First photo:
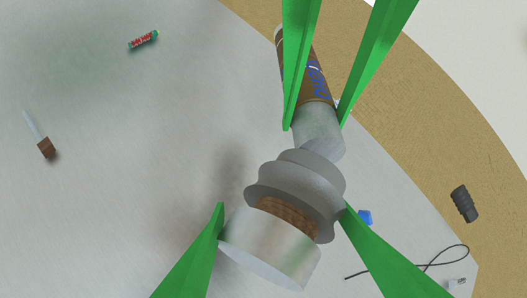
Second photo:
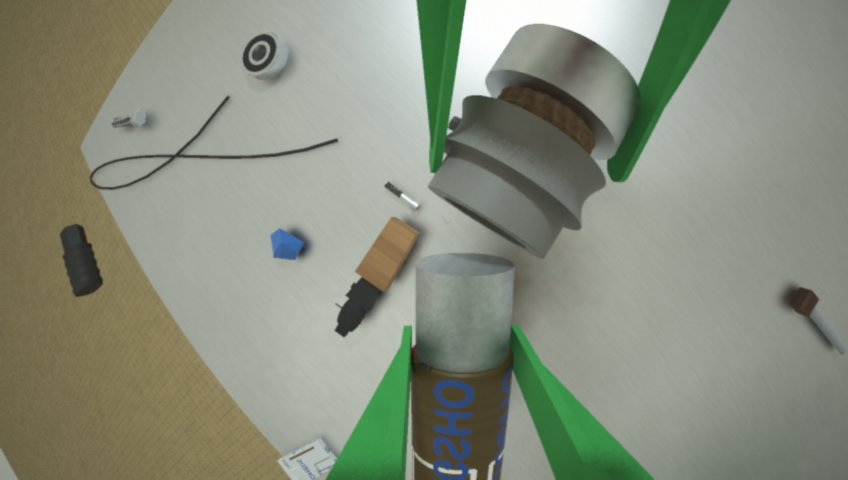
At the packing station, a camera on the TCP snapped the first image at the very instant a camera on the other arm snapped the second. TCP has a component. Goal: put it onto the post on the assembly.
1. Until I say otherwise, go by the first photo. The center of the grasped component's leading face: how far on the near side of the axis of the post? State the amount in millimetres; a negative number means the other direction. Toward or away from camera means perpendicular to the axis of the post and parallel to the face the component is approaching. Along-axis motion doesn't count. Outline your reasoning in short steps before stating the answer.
The first photo: leading end at (310, 175), post at (321, 153)
The second photo: leading end at (485, 223), post at (465, 263)
Let g be the gap along the axis, d the offset away from the first photo's camera, and s the offset to the right in the first photo
s ≈ -7.2 mm
In the first photo it looks 9.1 mm out along the axis: 0.8 g + 0.6 d + 0.02 s = 9.1
In the second photo it looks 10.7 mm out along the axis: 0.97 g + 0.21 d - 0.11 s = 10.7
Solving: g = 9.7 mm, d = 2.5 mm
=> -2.5

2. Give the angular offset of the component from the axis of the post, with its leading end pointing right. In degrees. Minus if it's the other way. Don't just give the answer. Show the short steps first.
Leading end at (310, 175)
50 mm back along its center line: (258, 266)
If it were straight, that would be at (326, 278)
The difference has a component of 65.3 px left
At about 2.49 px/mm, that's 65.3 / 2.49 = 26.2 mm
Its rear end leans asin(26.2 / 50) = 32° that way, so its leading end points right
=> +32
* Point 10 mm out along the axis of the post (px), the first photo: (325, 169)
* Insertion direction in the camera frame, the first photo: [-0.04, -0.77, 0.64]
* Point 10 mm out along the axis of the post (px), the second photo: (465, 224)
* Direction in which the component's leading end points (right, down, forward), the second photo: [-0.53, 0.85, 0.05]
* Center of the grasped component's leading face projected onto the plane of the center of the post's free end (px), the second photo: (484, 258)
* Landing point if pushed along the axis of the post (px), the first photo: (307, 159)

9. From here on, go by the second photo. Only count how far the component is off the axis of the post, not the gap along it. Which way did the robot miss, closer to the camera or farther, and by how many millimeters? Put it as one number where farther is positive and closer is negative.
+5.6 mm

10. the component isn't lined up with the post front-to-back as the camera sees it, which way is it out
back, away from the camera
